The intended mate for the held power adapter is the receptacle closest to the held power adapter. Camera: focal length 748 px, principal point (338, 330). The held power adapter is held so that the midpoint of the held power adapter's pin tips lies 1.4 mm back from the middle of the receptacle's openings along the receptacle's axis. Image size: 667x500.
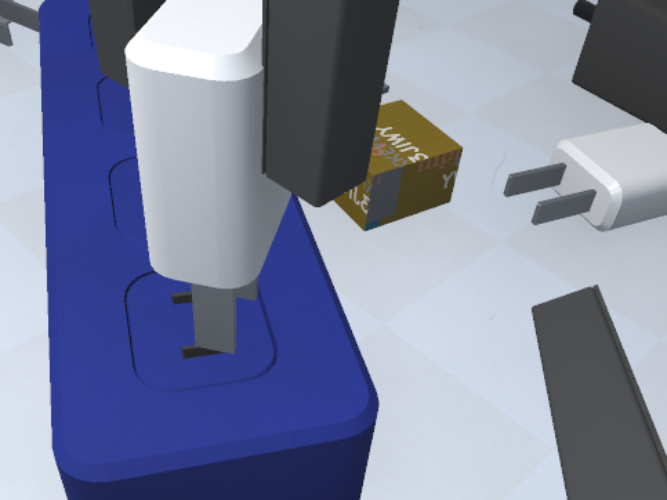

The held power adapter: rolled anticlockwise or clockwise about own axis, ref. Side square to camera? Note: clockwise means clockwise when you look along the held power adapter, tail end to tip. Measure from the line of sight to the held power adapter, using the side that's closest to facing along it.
clockwise

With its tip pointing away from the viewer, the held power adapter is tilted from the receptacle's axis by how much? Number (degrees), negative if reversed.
0

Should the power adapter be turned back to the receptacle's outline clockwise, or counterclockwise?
counterclockwise

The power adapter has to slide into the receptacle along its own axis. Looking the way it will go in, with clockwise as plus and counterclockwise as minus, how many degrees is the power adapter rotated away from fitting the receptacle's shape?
+27°

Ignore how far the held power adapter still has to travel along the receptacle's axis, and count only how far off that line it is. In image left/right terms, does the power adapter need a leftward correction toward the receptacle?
Yes

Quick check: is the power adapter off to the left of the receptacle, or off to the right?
It's off to the right.

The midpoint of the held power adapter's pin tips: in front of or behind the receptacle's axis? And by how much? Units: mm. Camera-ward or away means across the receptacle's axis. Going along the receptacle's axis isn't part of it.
in front, 1.5 mm

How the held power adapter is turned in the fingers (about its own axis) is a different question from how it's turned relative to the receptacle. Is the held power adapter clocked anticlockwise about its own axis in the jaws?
yes
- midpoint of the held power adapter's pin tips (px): (227, 321)
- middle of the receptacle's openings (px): (199, 322)
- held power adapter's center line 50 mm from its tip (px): (220, 23)
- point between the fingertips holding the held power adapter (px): (224, 121)
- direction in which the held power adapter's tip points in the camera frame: [-0.09, 0.70, 0.71]
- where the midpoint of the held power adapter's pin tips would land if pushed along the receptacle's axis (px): (227, 327)
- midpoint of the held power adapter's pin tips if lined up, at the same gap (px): (199, 316)
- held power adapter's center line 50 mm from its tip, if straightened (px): (220, 23)
